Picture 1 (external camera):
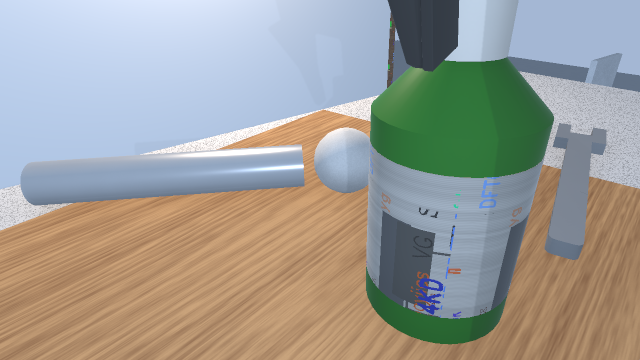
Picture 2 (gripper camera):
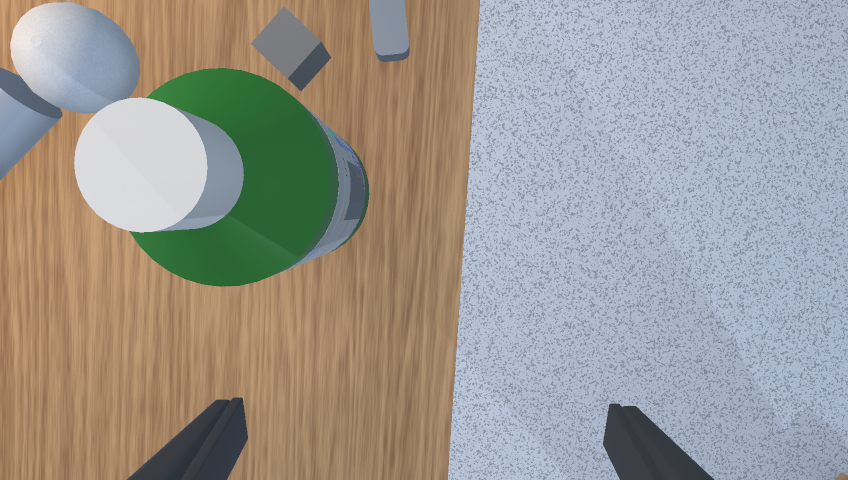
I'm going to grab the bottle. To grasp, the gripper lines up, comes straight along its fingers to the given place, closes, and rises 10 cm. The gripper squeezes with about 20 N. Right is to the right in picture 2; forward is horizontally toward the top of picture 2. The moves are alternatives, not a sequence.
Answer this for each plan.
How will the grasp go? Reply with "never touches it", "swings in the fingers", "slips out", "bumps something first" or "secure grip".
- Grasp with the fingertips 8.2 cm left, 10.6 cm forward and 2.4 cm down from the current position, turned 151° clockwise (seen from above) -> never touches it
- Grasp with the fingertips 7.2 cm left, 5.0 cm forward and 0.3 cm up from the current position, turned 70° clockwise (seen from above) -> slips out
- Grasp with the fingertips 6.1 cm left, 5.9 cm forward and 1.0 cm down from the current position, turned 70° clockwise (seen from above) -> secure grip
